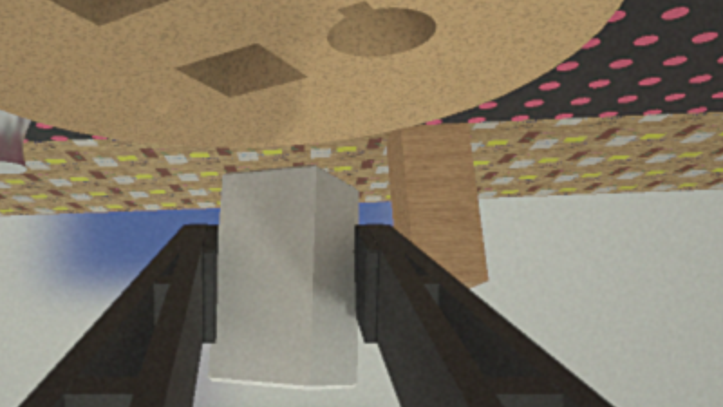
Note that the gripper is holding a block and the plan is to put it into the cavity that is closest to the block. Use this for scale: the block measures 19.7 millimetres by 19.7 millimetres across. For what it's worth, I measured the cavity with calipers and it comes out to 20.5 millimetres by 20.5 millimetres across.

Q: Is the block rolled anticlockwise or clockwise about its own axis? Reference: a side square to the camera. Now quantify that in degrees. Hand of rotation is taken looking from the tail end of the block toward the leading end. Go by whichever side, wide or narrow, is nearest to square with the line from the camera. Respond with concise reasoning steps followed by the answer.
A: Across its leading end, its midline runs from [252, 183] to [336, 176]
Square to the camera, that would run from [245, 178] to [340, 182]
So it's rolled about 28° anticlockwise
So: Anticlockwise, 28°

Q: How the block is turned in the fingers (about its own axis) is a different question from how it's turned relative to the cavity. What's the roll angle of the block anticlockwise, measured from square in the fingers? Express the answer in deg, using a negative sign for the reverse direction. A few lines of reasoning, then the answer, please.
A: Across its leading end, its midline runs from [252, 183] to [336, 176]
Square in the fingers, that would run from [245, 177] to [340, 182]
So it's rolled about 31° anticlockwise
So: 31

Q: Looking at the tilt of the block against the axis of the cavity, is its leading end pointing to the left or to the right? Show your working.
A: Leading end at [292, 180]
30 mm back along its center line: [286, 341]
If it were straight, that would be at [299, 341]
The difference has a component of 13.1 px to the left
At about 5.52 px/mm, that's 13.1 / 5.52 = 2.4 mm
Its tail end leans asin(2.4 / 30) = 5° that way, so its leading end points to the right
So: Right
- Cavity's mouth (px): [242, 72]
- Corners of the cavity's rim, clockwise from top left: [173, 68], [257, 42], [308, 77], [230, 97]
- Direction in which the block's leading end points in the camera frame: [0.06, -0.95, 0.31]
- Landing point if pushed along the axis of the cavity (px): [287, 66]
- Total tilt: 5°
